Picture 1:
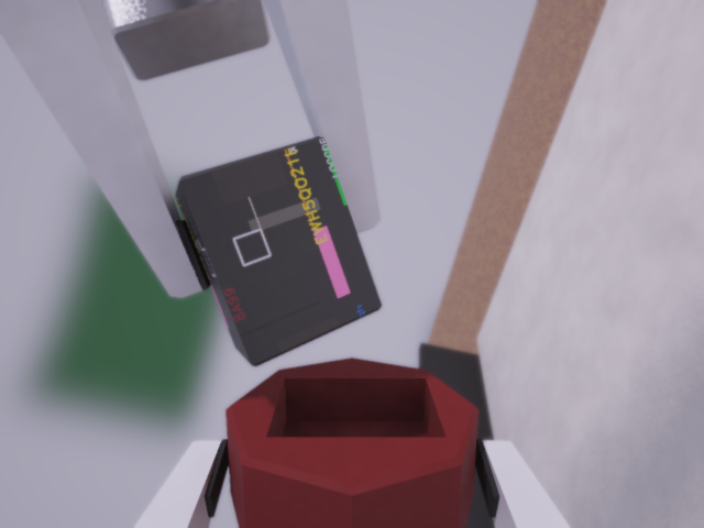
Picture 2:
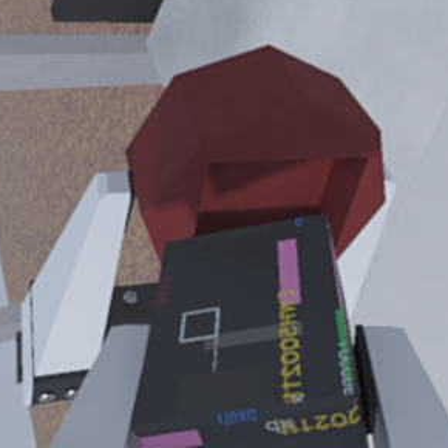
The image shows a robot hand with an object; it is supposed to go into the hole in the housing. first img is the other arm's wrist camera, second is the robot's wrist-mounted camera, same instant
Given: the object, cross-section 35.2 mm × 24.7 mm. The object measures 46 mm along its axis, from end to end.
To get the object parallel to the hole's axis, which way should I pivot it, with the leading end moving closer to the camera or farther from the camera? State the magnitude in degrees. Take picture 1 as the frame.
4° farther
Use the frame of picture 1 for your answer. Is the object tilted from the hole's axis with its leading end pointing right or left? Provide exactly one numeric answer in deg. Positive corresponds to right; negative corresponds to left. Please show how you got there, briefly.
Leading end at [307, 331]
30 mm back along its center line: [266, 223]
If it were straight, that would be at [304, 217]
The difference has a component of 38.8 px left
At about 3.97 px/mm, that's 38.8 / 3.97 = 9.8 mm
Its back end leans asin(9.8 / 30) = 19° that way, so its leading end points right
Answer: 19
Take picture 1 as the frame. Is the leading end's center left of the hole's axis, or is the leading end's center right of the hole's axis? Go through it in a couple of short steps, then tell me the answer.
Leading end at [307, 331], hole at [355, 404]
Gap along the axis ≈ 20.0 mm
Pushed straight in, it lands at [308, 401]
Its miss has a component of 47.2 px left
Scale that way ≈ 3.7 px/mm
Offset = 47.2 / 3.7 = 12.8 mm
Answer: left
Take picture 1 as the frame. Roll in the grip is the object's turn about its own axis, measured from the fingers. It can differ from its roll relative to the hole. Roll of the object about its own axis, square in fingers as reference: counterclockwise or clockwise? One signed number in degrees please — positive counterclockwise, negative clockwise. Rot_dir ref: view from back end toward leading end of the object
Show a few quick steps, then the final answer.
Across its leading end, its midline runs from [247, 357] to [361, 306]
Square in the fingers, that would run from [246, 354] to [365, 308]
So it's rolled about 13° counterclockwise
Answer: 13
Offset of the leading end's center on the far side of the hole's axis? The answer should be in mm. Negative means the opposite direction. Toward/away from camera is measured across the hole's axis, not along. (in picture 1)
2.3
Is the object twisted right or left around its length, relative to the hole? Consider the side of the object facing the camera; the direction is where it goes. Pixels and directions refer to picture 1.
right
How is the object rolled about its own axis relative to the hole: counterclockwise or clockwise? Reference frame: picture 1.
counterclockwise
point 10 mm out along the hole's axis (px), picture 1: [355, 369]
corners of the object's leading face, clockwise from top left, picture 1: [240, 350], [345, 303], [378, 310], [256, 367]
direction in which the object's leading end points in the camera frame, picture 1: [0.33, 0.93, 0.14]
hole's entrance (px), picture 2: [278, 209]
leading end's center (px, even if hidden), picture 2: [257, 268]
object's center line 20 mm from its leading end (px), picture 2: [257, 339]
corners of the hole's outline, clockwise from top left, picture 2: [209, 162], [368, 157], [335, 249], [187, 262]
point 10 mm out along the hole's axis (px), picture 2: [292, 237]
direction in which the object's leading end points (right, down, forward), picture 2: [0.01, -0.44, 0.90]
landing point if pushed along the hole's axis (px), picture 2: [231, 207]
